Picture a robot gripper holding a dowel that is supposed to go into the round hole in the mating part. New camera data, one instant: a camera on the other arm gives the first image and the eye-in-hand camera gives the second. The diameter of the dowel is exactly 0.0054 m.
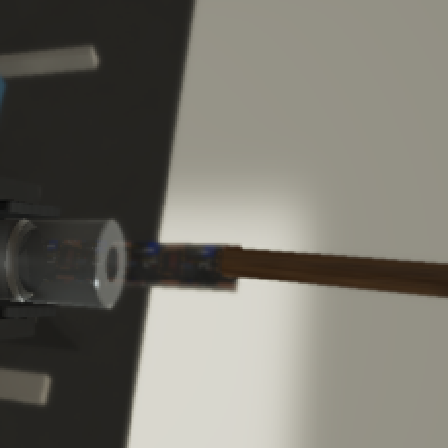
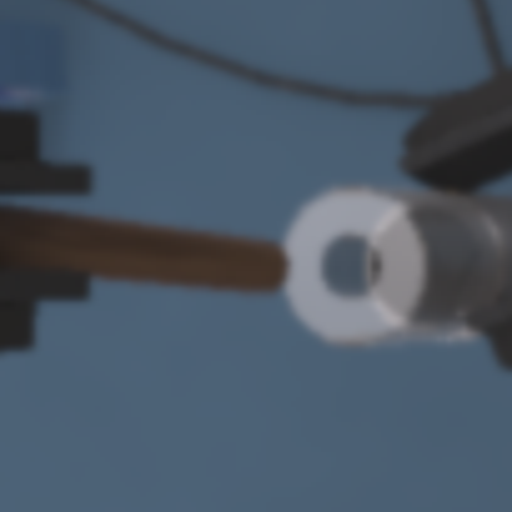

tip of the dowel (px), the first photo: (221, 261)
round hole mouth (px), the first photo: (112, 264)
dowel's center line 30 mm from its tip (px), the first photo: (415, 278)
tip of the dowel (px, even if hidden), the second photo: (269, 267)
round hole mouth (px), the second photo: (350, 266)
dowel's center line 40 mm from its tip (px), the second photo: (16, 238)
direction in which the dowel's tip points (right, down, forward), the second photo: [0.68, 0.04, 0.73]
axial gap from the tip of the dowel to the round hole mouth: 21.4 mm
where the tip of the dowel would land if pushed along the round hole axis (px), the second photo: (375, 267)
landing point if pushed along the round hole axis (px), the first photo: (108, 257)

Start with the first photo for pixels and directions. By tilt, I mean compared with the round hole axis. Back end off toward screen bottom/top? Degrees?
Toward screen bottom, 3°

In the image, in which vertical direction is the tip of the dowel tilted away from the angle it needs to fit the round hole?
Up

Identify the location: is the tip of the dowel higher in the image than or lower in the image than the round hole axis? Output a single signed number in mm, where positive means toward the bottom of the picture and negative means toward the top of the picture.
-1.4

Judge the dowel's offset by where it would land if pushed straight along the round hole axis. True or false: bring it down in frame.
True

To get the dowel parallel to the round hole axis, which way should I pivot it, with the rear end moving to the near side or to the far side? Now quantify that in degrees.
far side, 2°

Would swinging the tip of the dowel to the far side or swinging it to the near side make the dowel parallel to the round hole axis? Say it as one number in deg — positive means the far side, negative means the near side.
-2

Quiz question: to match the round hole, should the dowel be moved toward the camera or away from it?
Away from it

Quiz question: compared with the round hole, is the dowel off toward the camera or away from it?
Toward it
